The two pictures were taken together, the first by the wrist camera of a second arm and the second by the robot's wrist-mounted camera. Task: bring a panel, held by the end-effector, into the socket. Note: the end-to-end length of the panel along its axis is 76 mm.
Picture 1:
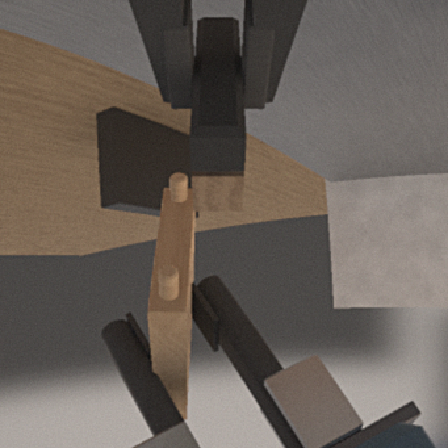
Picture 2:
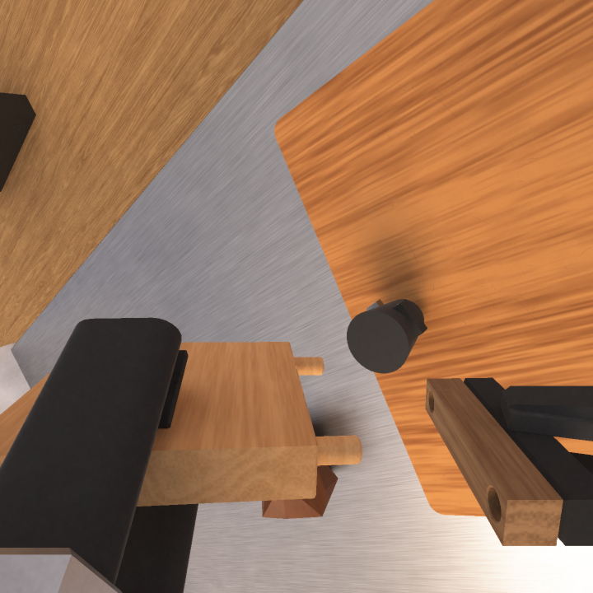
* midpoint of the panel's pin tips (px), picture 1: (173, 218)
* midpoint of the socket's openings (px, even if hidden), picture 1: (218, 136)
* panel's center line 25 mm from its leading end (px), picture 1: (174, 272)
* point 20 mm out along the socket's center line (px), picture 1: (218, 188)
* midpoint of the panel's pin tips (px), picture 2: (337, 399)
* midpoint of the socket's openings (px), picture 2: (455, 442)
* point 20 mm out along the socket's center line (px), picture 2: (382, 443)
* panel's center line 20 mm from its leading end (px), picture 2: (262, 400)
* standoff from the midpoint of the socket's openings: 32.6 mm
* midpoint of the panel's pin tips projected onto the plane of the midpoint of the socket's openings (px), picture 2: (460, 397)
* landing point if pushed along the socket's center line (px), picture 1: (165, 138)
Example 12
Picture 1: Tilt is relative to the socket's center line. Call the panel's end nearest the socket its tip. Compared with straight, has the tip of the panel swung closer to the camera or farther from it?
farther
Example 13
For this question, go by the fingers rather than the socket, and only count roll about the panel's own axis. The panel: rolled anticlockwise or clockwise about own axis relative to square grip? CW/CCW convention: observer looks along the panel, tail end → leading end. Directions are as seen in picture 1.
anticlockwise
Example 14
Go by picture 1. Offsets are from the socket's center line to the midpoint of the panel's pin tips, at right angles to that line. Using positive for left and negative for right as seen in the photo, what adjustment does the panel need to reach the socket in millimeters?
-13.8 mm
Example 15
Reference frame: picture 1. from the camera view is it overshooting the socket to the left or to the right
to the left
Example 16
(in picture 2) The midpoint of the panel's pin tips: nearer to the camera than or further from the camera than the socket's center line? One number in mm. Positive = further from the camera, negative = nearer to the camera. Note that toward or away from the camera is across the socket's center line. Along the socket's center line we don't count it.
-7.4
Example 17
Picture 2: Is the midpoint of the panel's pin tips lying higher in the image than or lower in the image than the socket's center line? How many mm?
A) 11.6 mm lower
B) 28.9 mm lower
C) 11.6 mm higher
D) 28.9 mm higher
C
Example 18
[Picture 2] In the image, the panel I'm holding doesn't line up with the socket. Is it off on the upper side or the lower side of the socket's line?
upper
